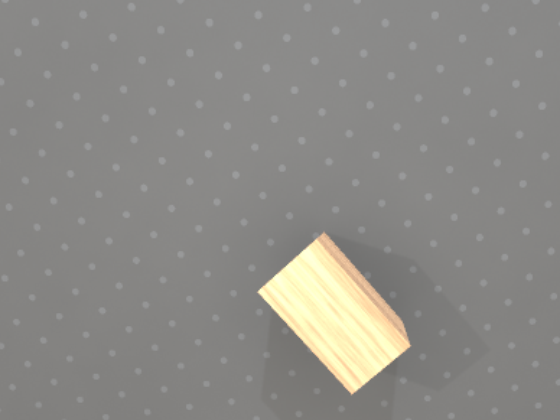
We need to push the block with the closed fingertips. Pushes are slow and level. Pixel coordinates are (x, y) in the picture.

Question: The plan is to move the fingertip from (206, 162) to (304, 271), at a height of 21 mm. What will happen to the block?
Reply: It slides along with almost no turn.
